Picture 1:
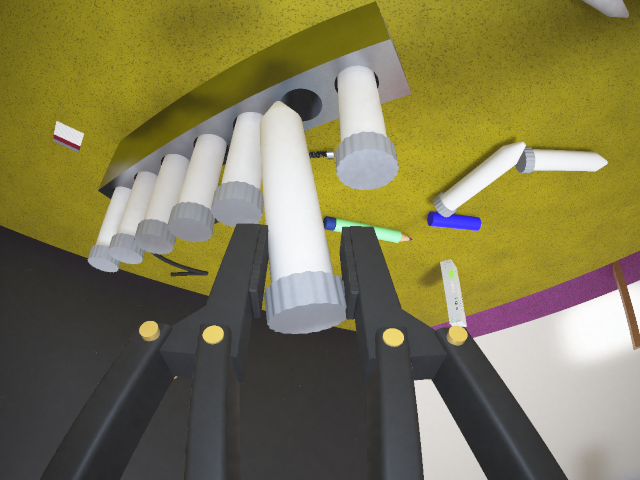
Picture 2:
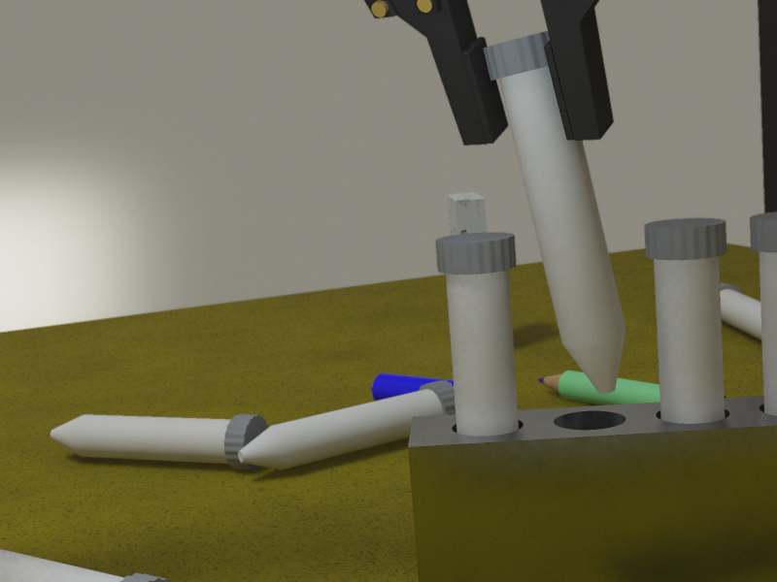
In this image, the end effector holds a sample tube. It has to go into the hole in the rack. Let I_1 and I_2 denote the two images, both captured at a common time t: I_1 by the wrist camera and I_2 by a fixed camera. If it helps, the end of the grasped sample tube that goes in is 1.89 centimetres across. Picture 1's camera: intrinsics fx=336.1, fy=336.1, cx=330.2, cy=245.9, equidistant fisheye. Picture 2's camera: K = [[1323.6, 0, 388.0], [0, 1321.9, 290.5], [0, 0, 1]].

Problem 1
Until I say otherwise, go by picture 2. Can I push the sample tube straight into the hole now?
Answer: No. Swing the sample tube's tail end 10° right, pivoting on its leading end. Move the sample tube 0.6 cm left and 1.3 cm to the far side. Then push it straight in.
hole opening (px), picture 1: (301, 105)
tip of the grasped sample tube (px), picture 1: (278, 105)
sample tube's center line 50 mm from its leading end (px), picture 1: (287, 178)
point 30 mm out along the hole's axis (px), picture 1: (298, 145)
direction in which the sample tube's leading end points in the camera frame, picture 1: [-0.18, -0.83, 0.53]
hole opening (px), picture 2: (589, 420)
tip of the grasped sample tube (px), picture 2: (607, 391)
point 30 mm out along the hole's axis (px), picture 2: (584, 323)
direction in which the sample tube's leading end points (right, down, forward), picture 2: [0.25, 0.96, 0.13]
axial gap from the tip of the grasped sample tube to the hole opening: 1.2 cm
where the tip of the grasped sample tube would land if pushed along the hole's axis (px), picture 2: (609, 430)
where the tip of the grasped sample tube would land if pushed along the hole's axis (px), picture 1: (280, 91)

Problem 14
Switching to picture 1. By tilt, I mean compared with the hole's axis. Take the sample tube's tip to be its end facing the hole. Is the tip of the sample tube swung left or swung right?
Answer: It's swung left.

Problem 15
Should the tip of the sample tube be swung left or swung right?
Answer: It should be swung right.
